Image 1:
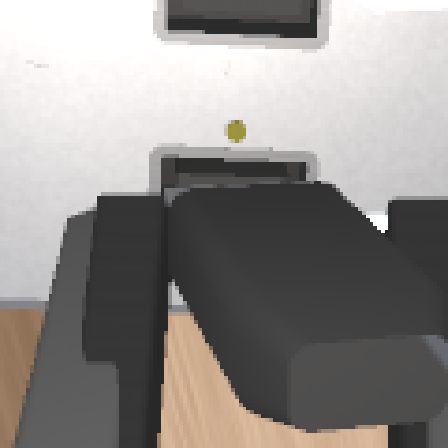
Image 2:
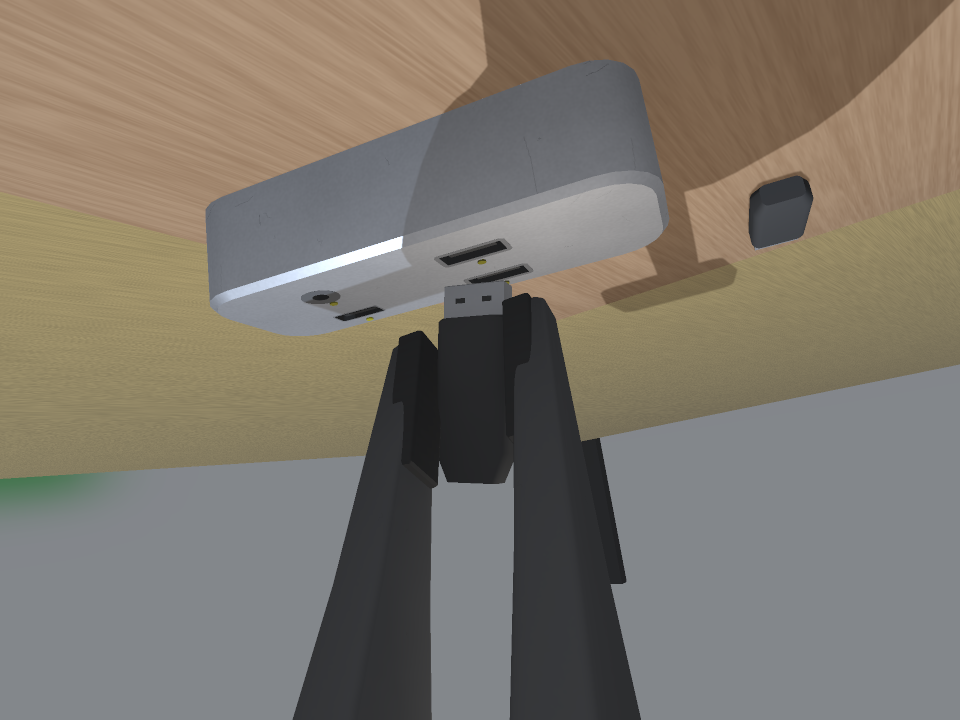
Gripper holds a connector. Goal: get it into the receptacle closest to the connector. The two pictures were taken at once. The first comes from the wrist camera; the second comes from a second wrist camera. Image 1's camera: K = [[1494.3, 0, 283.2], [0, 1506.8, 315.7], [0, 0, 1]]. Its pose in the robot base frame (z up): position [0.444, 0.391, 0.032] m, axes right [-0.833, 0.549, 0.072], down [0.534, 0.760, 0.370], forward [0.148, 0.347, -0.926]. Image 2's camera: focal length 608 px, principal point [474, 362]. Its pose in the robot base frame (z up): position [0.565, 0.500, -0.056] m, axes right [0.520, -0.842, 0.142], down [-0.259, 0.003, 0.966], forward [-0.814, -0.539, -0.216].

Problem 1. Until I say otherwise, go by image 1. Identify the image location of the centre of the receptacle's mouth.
[233, 185]

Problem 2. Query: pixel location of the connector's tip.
[236, 209]

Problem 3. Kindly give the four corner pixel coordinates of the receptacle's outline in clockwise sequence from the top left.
[161, 156], [307, 162], [304, 213], [159, 208]

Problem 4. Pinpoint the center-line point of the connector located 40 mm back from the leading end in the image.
[363, 374]

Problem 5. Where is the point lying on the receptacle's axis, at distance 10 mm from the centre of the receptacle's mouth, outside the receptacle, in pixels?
[237, 217]

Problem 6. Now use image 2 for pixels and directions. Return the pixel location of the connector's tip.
[478, 285]

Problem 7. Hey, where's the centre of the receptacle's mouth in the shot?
[473, 253]

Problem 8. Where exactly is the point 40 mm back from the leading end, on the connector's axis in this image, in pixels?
[476, 474]

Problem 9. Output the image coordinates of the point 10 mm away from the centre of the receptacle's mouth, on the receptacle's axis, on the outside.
[479, 296]

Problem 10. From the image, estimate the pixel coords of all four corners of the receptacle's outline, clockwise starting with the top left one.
[438, 258], [499, 240], [507, 248], [448, 265]

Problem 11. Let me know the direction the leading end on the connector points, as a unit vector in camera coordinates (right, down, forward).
[0.01, -0.99, 0.13]

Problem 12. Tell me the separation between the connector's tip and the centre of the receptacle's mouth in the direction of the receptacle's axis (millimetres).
7.5 mm

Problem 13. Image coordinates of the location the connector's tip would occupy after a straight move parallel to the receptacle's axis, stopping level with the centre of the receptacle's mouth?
[473, 253]

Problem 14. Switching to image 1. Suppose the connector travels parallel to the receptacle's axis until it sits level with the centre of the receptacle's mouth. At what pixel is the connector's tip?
[233, 185]

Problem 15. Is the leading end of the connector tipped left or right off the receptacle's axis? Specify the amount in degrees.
left, 10 degrees

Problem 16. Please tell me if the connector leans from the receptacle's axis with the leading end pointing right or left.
left

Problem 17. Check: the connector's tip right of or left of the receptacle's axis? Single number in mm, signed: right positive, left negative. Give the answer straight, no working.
0.0

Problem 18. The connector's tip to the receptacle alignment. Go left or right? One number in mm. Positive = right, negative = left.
0.0
